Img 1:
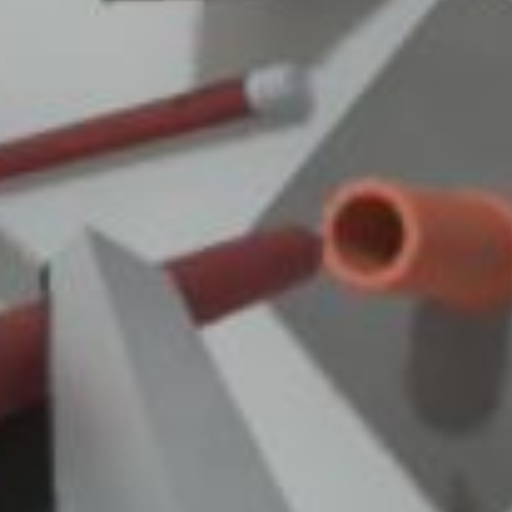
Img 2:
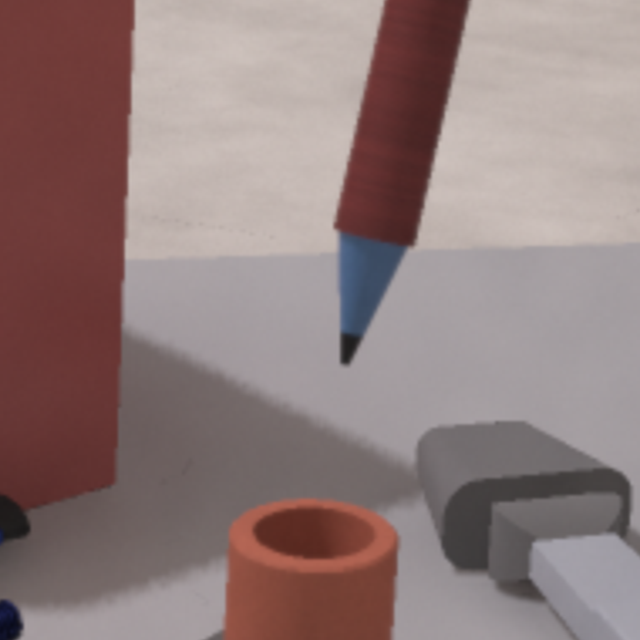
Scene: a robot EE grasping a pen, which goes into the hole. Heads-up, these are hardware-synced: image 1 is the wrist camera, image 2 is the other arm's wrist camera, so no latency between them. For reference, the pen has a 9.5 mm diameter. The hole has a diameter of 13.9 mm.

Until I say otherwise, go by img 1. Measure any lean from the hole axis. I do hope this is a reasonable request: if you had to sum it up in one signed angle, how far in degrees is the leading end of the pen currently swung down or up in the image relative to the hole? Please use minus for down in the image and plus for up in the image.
+9.8°
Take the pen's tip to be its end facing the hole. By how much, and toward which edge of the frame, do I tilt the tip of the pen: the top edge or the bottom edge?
9.8° toward the bottom edge
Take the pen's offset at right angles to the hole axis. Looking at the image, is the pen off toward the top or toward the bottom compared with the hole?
It's off toward the bottom of the image.
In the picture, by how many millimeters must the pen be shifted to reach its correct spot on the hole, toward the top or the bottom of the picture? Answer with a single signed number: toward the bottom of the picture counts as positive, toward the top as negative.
-2.4 mm
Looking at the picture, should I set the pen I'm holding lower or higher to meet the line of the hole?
higher
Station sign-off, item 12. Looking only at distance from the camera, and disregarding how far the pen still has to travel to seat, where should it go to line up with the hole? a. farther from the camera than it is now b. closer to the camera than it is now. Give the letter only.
a
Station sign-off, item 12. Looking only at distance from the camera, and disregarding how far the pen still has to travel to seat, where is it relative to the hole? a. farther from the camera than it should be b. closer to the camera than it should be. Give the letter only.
b
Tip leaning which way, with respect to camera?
Away from the camera.
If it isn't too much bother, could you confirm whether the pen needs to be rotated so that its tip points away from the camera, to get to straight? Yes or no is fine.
No
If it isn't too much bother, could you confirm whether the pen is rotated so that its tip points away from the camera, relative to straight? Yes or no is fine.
Yes
